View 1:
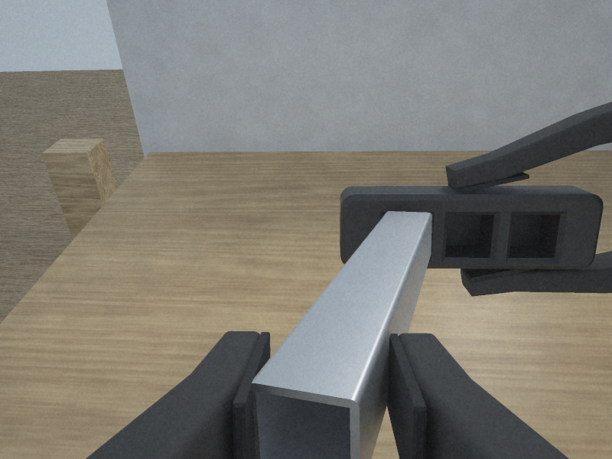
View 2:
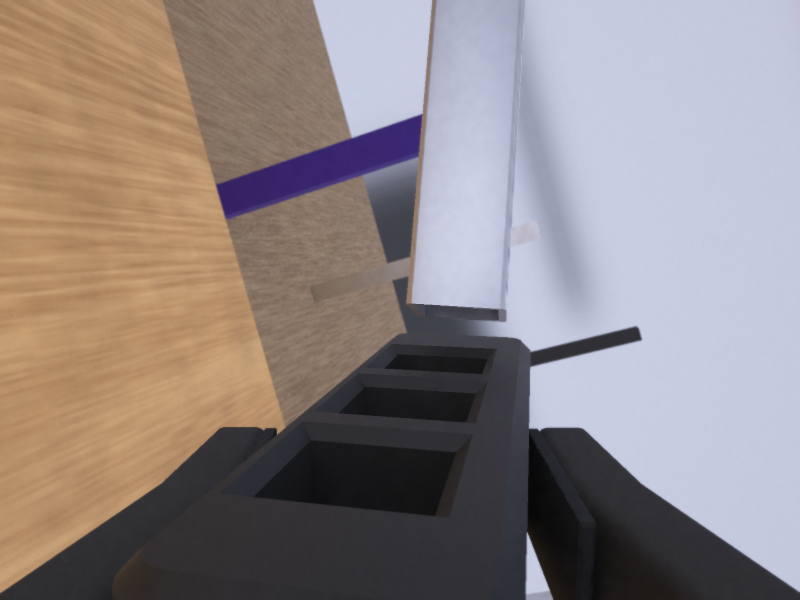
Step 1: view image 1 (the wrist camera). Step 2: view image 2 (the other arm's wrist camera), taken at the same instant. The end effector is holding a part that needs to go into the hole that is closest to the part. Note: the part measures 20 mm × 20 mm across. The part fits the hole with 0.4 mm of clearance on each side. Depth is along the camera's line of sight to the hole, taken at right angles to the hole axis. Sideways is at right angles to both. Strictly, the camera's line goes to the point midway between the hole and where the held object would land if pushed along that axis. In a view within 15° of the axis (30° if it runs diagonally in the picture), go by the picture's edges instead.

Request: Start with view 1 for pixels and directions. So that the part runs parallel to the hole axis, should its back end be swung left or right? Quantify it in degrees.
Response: 14 degrees right
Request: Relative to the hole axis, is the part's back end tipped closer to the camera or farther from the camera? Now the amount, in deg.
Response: 9 degrees closer
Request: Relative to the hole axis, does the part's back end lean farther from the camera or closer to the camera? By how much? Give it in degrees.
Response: 9 degrees closer
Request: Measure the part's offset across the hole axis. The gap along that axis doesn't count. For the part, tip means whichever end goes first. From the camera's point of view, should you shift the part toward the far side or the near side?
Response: The far side
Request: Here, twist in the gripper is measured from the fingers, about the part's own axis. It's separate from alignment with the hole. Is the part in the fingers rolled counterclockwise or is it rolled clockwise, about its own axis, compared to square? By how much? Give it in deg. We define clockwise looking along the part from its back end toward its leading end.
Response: 2 degrees counterclockwise
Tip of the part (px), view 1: [408, 233]
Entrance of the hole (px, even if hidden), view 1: [405, 237]
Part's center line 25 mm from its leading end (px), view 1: [400, 250]
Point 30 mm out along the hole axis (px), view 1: [417, 259]
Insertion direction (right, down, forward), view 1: [0.05, -0.28, 0.96]
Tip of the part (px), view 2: [458, 313]
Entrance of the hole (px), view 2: [435, 357]
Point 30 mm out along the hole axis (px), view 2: [437, 217]
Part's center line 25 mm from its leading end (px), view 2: [466, 200]
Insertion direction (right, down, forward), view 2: [-0.01, 0.99, 0.13]
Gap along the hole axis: 9.7 mm
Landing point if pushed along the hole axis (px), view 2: [458, 358]
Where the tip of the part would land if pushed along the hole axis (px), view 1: [404, 227]
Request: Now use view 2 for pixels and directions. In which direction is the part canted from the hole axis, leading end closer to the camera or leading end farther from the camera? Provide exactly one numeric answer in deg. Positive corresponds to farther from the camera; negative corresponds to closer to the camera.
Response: -16
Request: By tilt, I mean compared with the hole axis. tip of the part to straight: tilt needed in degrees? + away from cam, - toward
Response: +16°
